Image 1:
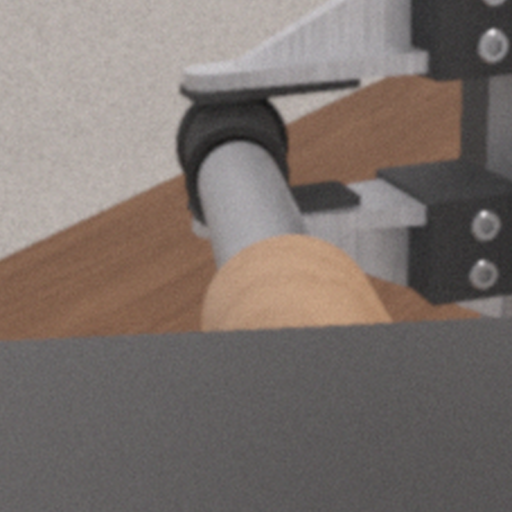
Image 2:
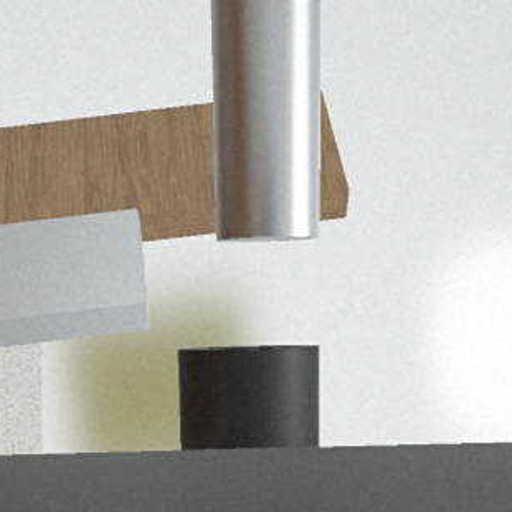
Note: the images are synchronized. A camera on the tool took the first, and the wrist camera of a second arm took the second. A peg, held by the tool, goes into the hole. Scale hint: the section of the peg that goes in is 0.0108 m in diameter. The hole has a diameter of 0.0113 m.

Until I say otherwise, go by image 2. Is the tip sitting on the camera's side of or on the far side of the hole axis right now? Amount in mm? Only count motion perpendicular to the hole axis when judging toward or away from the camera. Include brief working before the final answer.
Image 2: tip at [267, 239], hole at [248, 347]
Image 1: tip at [238, 182], hole at [237, 178]
Let g be the gap along the axis, d the offset away from image 2's camera, and s the offset to the right in image 2
s ≈ 2.2 mm
In image 2 it looks 11.1 mm out along the axis: 1.0 g + 0.02 d = 11.1
In image 1 it looks 0.1 mm across the axis (right is positive): -0.99 d + 0.16 s = 0.1
Solving: g = 11.1 mm, d = 0.3 mm
=> far side, 0.3 mm

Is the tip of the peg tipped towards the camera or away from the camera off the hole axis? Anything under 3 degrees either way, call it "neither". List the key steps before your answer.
If it were straight, the peg would be seen about 95° from end-on
It's seen about 93° from end-on
Its tail end leans 95 - 93 = 2° towards the camera, so its tip points away from the camera
=> neither
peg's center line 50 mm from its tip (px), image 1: [285, 312]
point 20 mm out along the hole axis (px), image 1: [243, 217]
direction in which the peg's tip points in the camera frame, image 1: [-0.04, -0.41, 0.91]
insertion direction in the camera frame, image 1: [0.01, -0.41, 0.91]
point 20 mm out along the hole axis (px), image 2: [244, 149]
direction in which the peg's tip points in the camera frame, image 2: [0.03, 0.98, 0.22]
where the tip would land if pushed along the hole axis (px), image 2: [269, 346]
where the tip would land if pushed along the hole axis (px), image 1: [235, 163]
